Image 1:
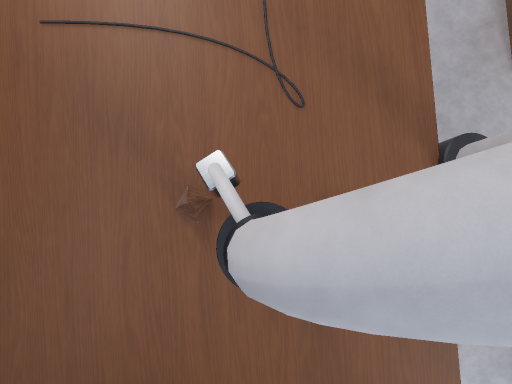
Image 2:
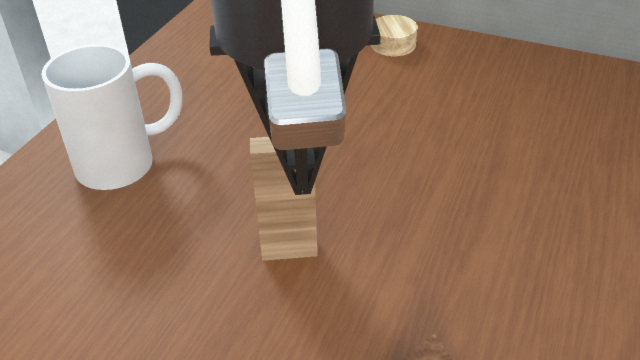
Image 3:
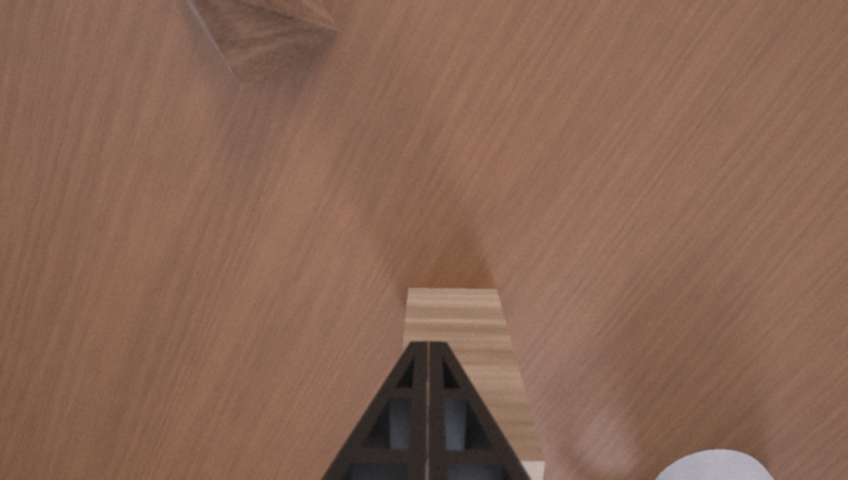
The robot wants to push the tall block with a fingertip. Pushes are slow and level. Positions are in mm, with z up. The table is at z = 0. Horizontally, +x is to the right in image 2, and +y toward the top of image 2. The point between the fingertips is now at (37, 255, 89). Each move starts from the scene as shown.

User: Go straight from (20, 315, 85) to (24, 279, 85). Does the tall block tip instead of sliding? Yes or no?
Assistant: Yes

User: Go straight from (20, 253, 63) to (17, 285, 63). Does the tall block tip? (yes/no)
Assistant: yes

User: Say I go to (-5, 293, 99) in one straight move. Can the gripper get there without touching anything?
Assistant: No

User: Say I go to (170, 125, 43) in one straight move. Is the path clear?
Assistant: Yes.

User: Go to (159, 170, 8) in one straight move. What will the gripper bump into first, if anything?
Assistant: Nothing

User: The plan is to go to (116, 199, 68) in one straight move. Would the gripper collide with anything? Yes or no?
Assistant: No
